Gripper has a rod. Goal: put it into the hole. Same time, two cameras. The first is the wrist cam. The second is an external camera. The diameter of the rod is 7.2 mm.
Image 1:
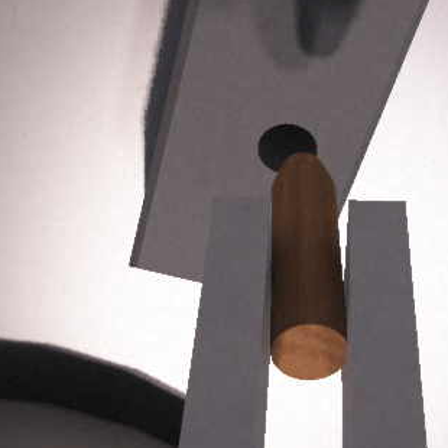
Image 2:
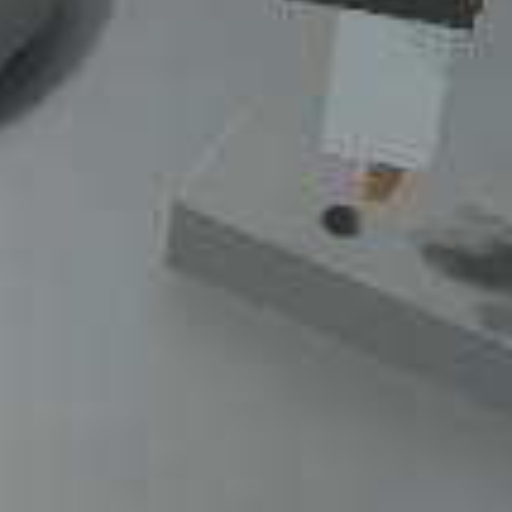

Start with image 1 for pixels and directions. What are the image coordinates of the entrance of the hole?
[287, 149]

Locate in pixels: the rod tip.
[302, 170]

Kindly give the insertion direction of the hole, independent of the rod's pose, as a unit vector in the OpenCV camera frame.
[0.02, -0.69, 0.73]

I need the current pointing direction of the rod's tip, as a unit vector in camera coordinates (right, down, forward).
[-0.03, -0.67, 0.74]

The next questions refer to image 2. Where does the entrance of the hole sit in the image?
[343, 221]

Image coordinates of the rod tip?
[374, 190]

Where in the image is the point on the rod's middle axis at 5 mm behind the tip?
[379, 169]

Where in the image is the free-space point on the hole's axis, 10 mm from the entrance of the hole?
[351, 177]

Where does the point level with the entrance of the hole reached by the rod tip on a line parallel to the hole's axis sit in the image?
[366, 235]

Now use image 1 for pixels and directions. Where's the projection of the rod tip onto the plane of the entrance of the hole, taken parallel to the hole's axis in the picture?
[304, 121]

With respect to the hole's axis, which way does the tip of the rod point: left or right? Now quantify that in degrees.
2.5° left

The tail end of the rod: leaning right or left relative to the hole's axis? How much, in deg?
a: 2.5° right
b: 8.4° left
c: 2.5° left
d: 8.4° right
a

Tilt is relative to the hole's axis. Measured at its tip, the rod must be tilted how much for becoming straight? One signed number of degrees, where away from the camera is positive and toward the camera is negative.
-1.5°

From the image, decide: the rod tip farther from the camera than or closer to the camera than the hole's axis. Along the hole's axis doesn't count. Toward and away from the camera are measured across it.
closer
